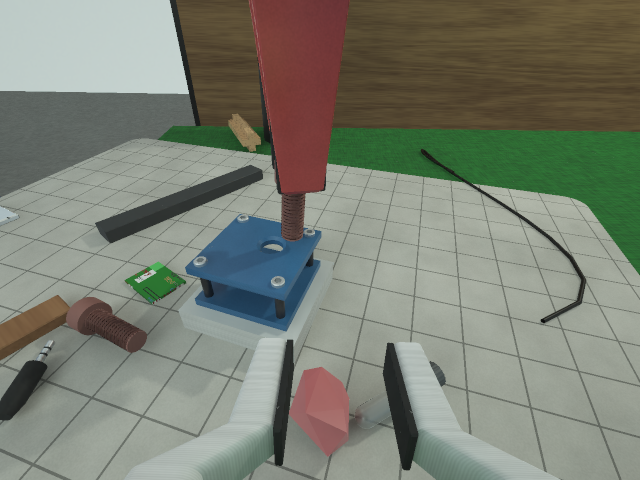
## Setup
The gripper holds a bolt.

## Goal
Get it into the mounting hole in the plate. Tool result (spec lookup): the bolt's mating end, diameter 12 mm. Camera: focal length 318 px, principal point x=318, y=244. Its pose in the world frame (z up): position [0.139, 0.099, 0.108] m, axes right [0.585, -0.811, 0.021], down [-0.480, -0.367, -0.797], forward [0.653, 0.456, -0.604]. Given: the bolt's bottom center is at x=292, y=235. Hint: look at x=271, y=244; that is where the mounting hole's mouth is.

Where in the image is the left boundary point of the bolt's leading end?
x=281, y=235
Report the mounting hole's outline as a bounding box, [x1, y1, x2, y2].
[259, 237, 283, 251]
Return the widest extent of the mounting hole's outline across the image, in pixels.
23
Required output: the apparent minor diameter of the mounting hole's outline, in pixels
14
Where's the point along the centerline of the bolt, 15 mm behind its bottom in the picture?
x=293, y=211
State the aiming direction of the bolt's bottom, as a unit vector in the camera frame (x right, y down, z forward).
[-0.08, 0.79, 0.61]
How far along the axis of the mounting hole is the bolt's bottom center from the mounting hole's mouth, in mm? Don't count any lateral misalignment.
6.7 mm
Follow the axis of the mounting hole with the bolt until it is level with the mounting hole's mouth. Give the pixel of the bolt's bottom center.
x=292, y=245
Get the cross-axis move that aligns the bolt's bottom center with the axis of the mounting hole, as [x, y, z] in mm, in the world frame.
[-6.6, 9.5, 0.0]
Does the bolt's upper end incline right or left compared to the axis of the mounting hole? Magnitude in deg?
3 degrees right
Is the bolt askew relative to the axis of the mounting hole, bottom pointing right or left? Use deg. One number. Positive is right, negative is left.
-3
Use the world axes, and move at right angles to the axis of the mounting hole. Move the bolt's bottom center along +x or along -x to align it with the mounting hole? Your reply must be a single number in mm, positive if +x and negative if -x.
-6.6
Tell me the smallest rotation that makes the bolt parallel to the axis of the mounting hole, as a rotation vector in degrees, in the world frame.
[-3, -2, 0]
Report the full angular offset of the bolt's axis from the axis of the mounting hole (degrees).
3
